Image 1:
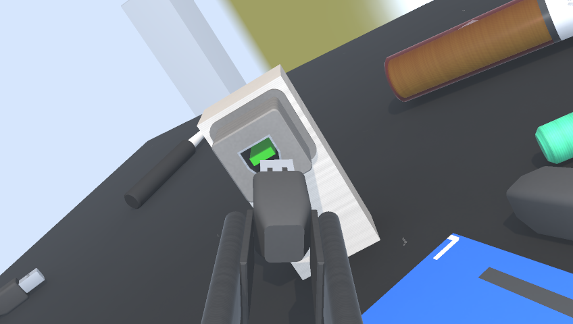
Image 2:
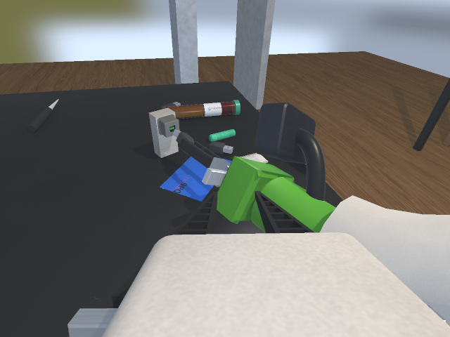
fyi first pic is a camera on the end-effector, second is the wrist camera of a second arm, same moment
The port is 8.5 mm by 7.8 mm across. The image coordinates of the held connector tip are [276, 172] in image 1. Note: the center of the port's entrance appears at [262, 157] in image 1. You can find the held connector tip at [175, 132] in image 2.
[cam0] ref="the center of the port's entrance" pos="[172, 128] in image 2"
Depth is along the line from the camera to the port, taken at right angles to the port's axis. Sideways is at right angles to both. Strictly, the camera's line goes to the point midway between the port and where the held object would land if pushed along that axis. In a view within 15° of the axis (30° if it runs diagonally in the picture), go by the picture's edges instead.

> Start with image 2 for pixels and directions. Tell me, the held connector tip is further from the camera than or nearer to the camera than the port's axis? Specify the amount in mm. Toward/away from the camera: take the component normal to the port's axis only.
4 mm further
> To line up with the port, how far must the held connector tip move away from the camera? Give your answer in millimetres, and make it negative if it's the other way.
-4
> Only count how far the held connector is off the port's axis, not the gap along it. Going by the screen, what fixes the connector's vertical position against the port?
Bring it higher
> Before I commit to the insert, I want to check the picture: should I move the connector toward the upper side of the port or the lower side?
Move it toward the upper side in the picture.
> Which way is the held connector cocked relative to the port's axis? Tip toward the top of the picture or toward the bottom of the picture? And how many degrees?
4° up
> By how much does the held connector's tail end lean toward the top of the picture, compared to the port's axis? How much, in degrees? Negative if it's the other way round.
-4
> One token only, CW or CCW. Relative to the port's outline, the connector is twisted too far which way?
CW
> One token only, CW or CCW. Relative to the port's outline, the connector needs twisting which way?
CCW
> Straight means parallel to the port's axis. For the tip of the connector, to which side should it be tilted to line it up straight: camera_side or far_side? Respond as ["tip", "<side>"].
["tip", "far_side"]
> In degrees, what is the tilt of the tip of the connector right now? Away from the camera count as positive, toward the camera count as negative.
-4°
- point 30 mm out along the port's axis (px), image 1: [259, 208]
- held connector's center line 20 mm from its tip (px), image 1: [280, 213]
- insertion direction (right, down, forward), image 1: [-0.01, -0.36, 0.93]
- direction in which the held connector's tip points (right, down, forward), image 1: [-0.06, -0.43, 0.90]
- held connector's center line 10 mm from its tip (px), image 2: [180, 136]
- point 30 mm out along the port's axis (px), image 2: [186, 138]
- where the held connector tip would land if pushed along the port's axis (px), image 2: [174, 131]
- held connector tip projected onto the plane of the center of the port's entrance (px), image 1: [276, 166]
